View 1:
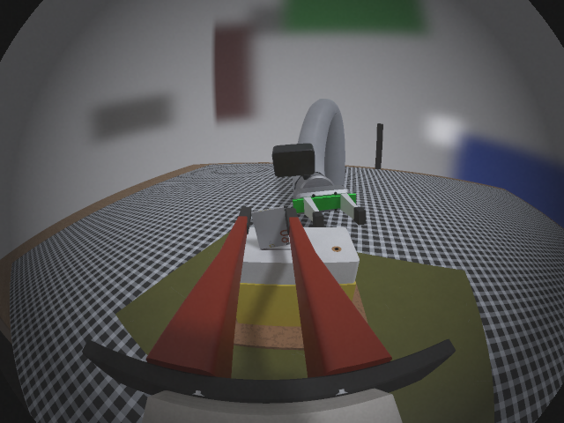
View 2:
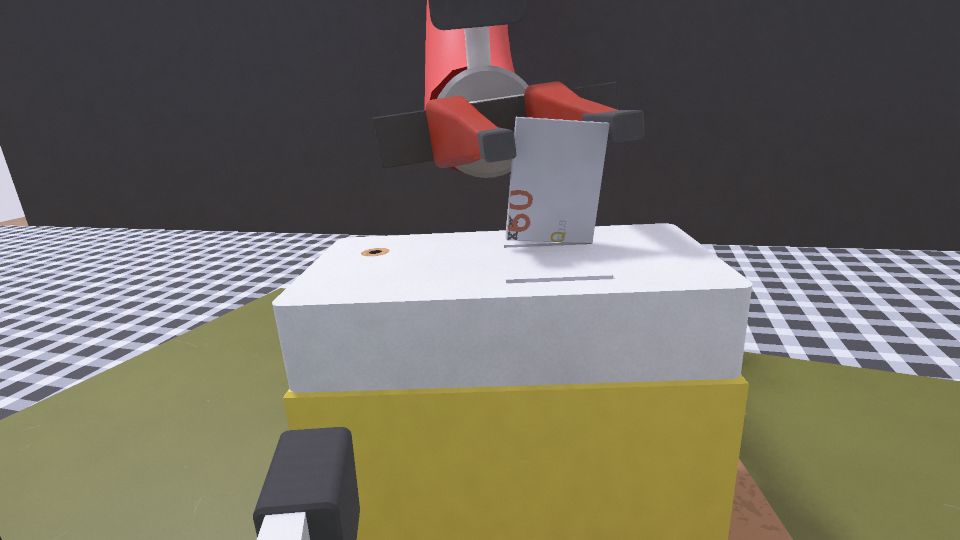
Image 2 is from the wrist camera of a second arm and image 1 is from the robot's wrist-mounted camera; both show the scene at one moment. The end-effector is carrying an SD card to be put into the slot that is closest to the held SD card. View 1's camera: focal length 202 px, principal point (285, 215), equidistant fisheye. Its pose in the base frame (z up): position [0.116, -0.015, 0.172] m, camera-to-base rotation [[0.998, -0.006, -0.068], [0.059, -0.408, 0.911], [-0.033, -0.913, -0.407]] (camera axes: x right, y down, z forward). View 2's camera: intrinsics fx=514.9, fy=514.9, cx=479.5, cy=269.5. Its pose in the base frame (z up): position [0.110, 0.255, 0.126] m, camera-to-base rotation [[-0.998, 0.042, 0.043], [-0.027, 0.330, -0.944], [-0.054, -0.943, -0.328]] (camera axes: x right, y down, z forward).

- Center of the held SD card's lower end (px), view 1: (275, 246)
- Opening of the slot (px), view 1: (275, 249)
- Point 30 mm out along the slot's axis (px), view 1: (272, 214)
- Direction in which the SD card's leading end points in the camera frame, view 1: [0.15, 0.90, 0.40]
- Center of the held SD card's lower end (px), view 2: (549, 241)
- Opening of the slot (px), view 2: (548, 244)
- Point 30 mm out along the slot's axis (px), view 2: (546, 133)
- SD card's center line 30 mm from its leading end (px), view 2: (561, 128)
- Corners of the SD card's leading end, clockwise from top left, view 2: (505, 238), (590, 241), (592, 243), (506, 240)
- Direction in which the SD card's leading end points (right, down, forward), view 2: [-0.07, 0.94, 0.32]
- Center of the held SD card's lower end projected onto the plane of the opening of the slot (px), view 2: (549, 246)
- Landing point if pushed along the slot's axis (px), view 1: (275, 248)
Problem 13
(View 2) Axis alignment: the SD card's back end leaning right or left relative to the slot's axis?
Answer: Right
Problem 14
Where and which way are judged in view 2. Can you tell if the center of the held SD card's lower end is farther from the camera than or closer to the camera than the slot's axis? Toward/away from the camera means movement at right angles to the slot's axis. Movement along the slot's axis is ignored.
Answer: Closer
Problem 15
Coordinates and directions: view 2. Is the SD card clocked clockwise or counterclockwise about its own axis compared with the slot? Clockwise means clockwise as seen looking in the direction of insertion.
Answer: Counterclockwise
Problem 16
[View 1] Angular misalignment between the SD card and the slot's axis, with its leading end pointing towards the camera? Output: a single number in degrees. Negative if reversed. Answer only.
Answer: 1
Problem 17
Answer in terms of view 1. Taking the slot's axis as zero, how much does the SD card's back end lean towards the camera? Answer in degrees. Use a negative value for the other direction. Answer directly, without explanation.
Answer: -1
